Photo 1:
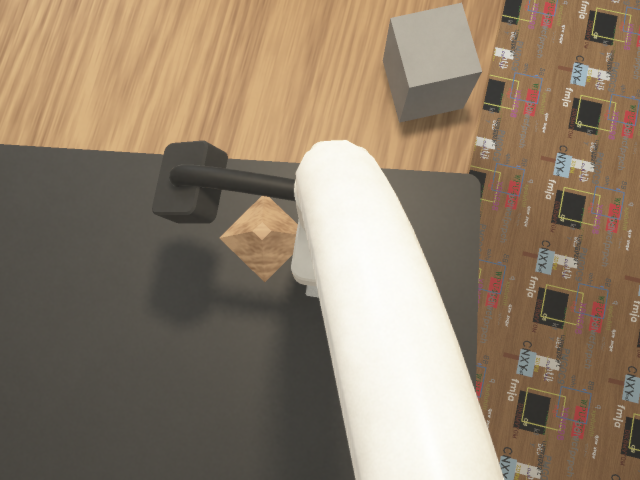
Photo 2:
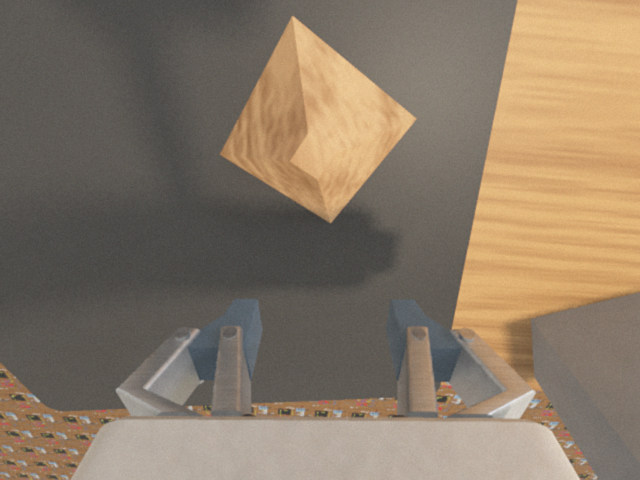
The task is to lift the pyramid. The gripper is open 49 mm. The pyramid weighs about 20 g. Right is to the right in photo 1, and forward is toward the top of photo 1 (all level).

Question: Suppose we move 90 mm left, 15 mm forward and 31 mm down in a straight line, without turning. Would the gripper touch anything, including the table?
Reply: No
